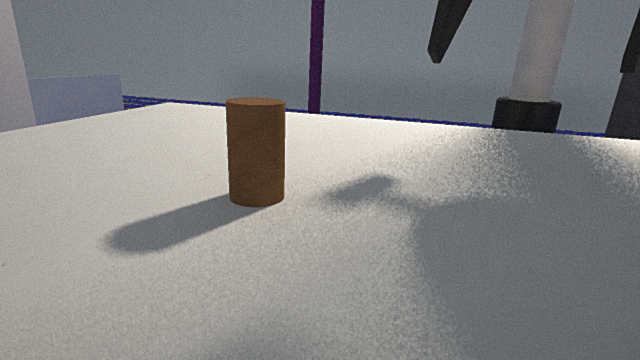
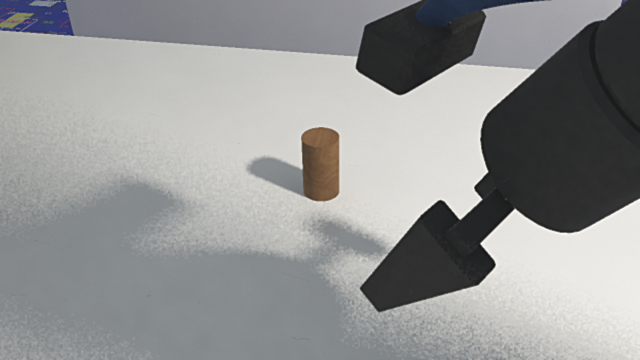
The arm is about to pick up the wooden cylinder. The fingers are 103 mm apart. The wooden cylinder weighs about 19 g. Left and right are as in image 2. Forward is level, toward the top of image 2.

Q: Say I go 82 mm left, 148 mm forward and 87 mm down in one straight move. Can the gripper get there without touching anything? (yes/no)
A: no
